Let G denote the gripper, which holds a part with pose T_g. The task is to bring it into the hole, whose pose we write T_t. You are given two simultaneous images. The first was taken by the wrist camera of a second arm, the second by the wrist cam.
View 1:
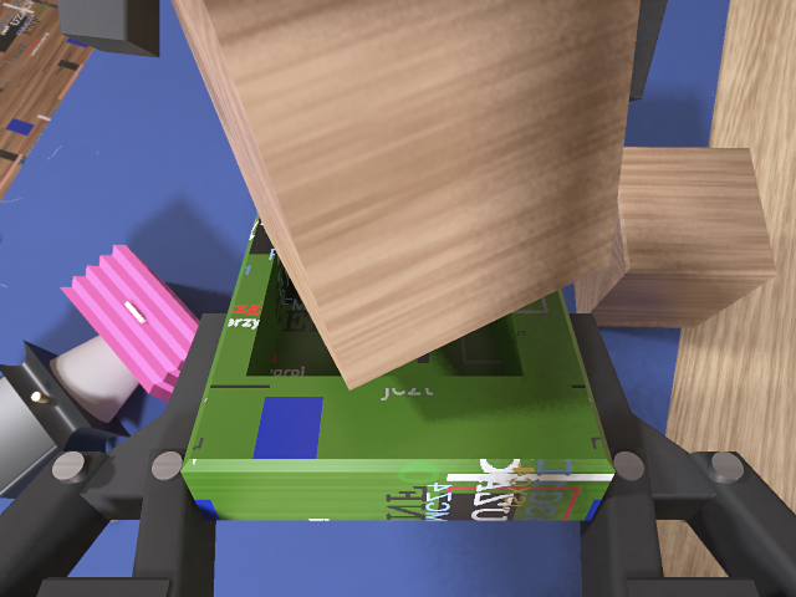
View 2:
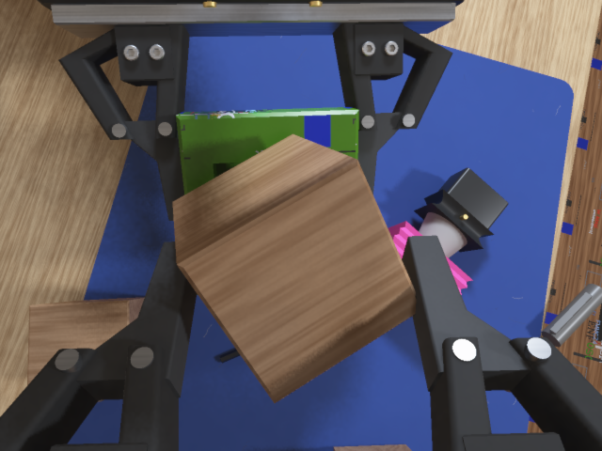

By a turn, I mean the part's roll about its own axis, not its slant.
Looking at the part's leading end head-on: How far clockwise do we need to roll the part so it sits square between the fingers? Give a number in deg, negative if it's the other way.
-25

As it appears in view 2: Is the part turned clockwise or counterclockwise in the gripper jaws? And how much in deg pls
25° counterclockwise

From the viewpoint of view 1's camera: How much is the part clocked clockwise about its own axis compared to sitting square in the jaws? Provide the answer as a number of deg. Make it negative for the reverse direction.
-25

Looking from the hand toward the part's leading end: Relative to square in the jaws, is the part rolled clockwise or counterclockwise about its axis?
Counterclockwise
